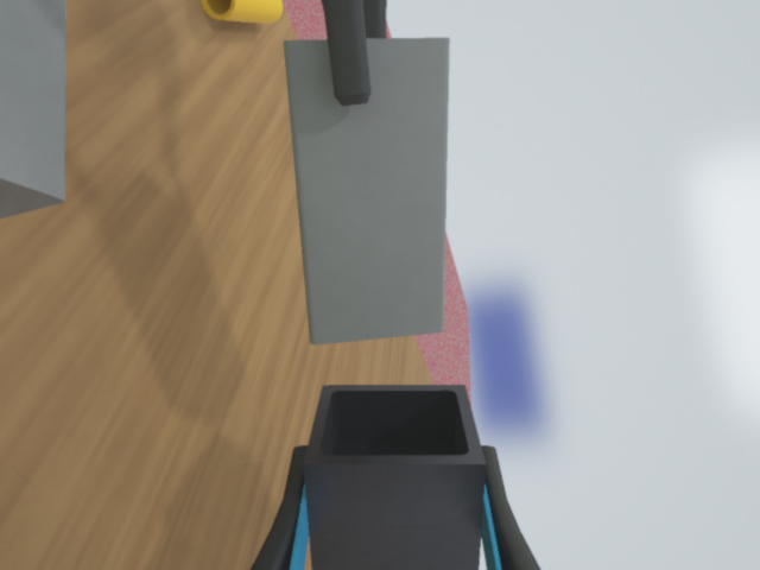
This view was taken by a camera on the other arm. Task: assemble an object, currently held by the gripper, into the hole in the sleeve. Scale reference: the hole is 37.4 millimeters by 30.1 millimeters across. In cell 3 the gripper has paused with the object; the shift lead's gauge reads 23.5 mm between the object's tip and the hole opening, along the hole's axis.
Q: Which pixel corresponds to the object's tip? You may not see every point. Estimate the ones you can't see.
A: [371, 316]

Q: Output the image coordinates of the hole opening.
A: [393, 419]

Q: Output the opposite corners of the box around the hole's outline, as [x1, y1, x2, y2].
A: [318, 390, 470, 455]

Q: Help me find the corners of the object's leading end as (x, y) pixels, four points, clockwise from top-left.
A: [307, 302], [420, 292], [445, 332], [309, 345]

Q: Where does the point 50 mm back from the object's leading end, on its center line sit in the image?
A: [364, 138]

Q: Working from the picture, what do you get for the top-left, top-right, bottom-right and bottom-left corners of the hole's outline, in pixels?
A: [331, 390], [455, 390], [470, 455], [318, 455]

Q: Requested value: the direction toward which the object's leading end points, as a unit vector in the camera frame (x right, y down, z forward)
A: [0.03, 0.93, 0.37]

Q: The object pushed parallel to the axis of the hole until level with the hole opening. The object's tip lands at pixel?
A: [372, 386]

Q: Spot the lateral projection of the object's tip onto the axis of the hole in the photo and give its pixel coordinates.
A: [393, 342]

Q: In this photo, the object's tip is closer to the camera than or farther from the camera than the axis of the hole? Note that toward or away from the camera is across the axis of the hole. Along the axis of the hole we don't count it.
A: farther

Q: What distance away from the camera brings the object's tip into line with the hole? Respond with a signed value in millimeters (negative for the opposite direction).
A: -17.3

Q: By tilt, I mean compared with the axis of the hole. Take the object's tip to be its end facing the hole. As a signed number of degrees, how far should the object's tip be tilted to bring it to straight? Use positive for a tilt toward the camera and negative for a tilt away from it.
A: +2°

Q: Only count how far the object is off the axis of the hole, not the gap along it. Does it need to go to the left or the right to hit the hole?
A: right

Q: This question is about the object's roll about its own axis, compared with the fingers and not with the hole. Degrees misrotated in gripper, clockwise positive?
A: -17°

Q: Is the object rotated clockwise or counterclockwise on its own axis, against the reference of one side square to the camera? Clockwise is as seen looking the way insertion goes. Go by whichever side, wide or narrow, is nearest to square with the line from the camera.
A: counterclockwise

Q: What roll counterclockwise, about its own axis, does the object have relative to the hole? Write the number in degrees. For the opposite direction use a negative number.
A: 10

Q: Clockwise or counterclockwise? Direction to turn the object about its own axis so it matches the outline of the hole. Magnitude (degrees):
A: clockwise, 10°

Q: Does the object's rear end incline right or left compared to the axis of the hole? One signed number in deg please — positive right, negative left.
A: -1
